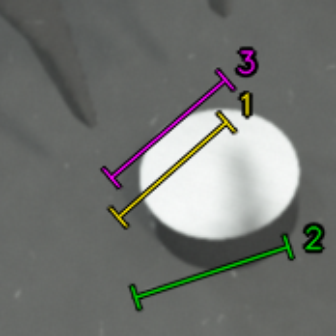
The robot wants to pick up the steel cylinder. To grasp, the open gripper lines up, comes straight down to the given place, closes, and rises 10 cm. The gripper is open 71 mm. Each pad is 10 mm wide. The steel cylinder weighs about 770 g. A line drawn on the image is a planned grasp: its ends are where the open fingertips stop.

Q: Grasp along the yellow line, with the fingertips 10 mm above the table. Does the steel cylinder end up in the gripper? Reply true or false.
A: false
